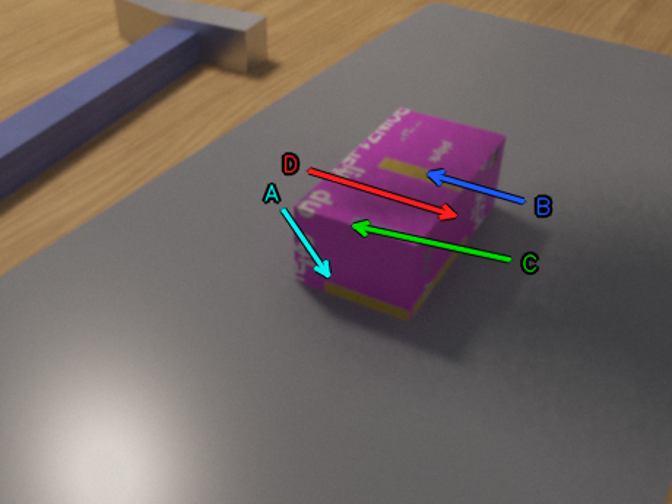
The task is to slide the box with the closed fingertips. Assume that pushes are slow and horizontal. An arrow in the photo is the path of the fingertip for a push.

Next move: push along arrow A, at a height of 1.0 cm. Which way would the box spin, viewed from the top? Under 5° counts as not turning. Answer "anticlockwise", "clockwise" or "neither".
anticlockwise

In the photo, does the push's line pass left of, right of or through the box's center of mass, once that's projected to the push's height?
Left of it

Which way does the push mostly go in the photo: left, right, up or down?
down
